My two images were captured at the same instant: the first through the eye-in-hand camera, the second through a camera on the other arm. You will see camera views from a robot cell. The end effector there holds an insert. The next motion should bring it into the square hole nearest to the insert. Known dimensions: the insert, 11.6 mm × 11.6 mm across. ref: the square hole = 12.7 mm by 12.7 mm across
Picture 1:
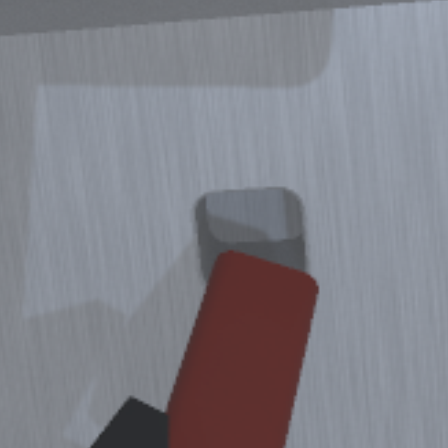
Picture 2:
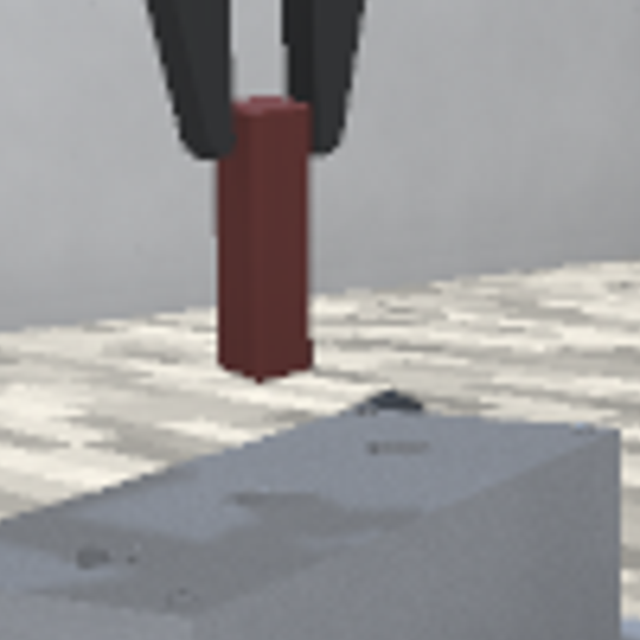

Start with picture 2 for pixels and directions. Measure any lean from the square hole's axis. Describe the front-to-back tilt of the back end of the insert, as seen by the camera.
Leaning toward the camera
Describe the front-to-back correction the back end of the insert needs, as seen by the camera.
Leaning away from the camera
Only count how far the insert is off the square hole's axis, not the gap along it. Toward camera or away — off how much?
1.8 mm away from the camera.
